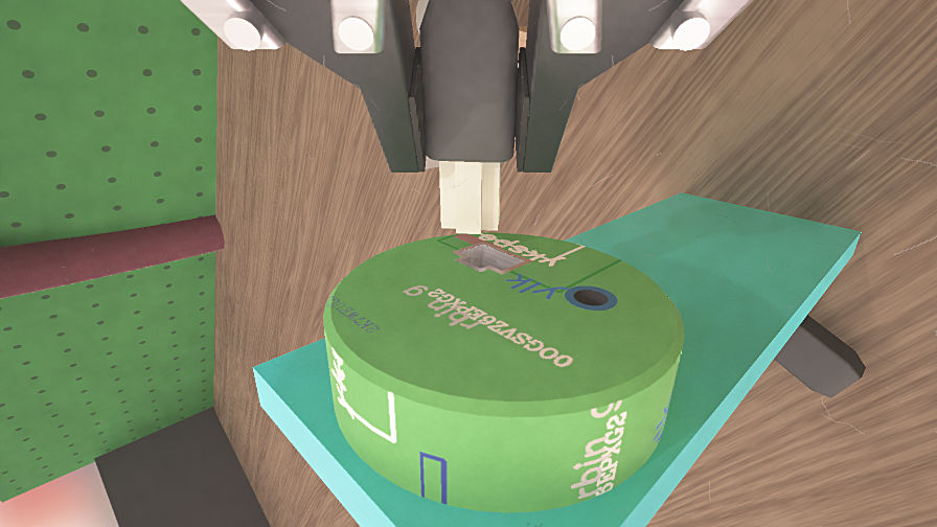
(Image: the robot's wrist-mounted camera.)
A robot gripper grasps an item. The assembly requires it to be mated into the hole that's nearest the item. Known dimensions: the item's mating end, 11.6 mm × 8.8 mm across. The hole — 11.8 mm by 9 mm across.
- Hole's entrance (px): [491, 256]
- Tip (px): [471, 223]
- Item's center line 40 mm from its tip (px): [471, 8]
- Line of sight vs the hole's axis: 67 degrees
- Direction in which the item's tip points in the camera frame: [-0.01, 0.89, 0.46]
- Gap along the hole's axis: 5 mm
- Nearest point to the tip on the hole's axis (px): [492, 235]

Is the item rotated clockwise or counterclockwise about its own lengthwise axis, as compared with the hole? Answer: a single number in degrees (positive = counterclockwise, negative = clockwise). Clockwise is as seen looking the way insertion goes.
40

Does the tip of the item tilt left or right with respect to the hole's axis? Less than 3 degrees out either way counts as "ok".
ok

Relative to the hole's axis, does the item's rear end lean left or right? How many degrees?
Left, 1 degree

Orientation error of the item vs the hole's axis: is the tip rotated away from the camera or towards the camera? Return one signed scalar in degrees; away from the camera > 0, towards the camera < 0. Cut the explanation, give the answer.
3

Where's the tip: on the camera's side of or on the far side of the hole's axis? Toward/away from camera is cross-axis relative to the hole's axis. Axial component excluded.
Far side

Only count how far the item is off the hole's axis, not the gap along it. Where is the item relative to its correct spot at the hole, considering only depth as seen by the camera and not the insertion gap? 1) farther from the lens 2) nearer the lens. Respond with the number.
1
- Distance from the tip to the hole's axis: 8 mm
